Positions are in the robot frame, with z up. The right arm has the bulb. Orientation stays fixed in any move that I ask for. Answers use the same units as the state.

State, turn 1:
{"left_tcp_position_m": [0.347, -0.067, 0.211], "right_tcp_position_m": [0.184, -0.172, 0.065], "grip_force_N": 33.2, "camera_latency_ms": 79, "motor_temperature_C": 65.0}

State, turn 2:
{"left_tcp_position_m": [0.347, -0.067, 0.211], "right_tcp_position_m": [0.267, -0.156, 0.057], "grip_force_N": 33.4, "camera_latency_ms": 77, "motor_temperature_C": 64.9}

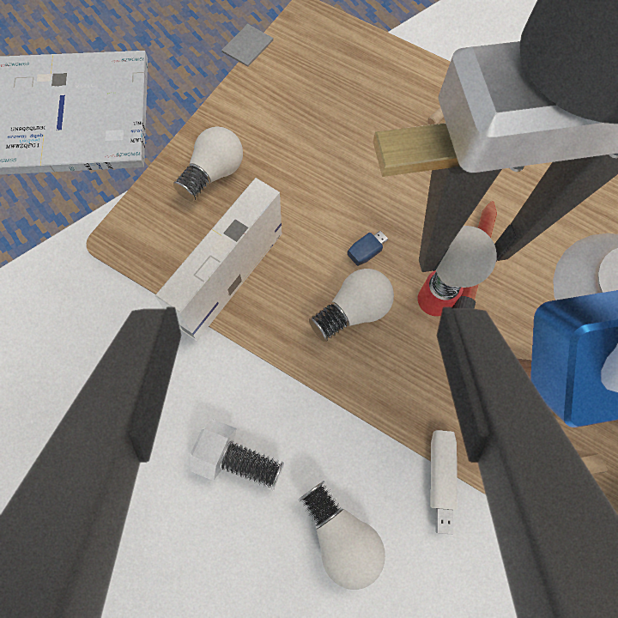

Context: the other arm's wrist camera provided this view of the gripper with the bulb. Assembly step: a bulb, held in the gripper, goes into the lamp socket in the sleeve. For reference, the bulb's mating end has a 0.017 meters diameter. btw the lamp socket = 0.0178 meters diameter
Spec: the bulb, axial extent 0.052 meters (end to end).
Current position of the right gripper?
[0.267, -0.156, 0.057]
